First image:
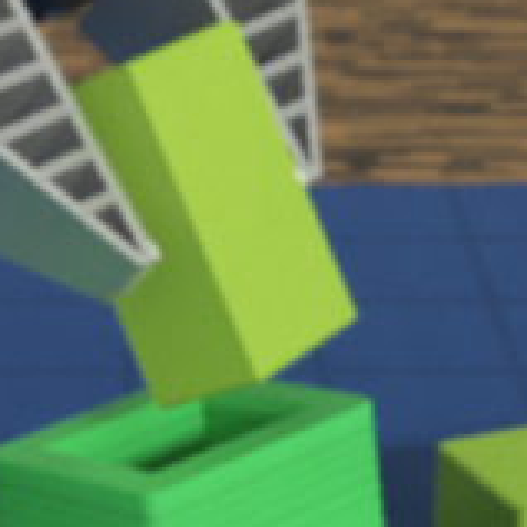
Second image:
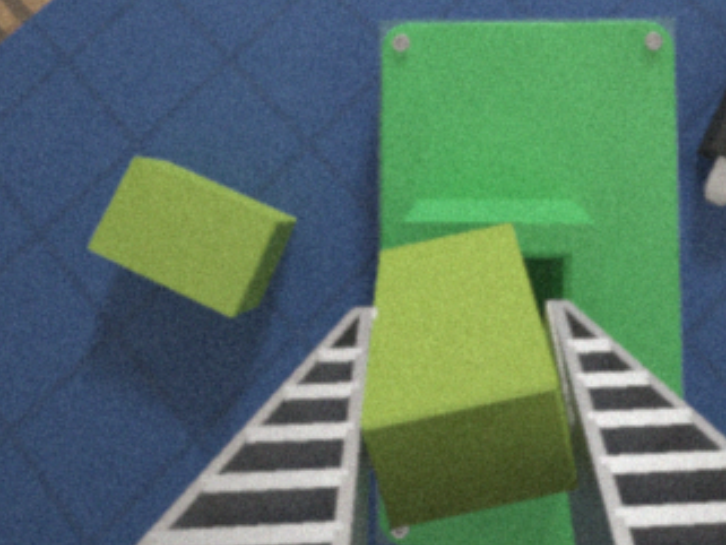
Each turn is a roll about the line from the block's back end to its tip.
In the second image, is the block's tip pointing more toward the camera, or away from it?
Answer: away
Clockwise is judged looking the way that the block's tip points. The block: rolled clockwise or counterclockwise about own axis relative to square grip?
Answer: counterclockwise
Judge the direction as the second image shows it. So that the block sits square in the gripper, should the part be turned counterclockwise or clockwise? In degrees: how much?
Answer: 12 degrees clockwise
